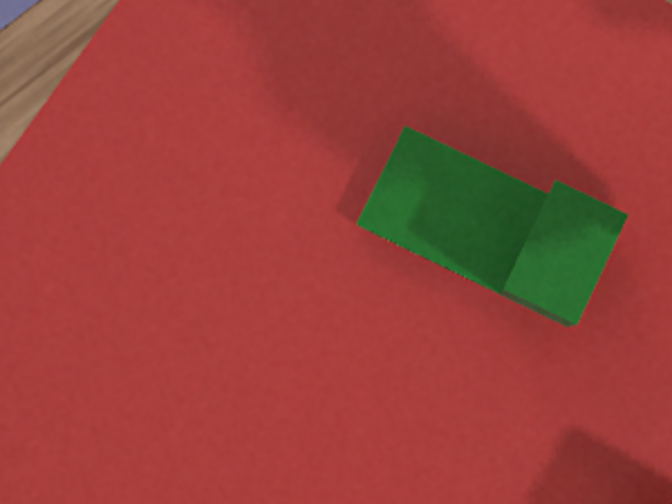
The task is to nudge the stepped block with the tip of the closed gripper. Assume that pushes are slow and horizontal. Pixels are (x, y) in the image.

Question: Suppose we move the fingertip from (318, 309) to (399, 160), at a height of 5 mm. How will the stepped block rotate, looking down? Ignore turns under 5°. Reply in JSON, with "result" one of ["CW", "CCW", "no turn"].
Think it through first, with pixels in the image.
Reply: In the image, it goes mostly up.
The center of mass is at (526, 241). Projected to the push's height, it's at (525, 245).
The push's line passes left of the center of mass.
Pushing up, left of the center of mass, turns it clockwise.
Answer: {"result": "CW"}
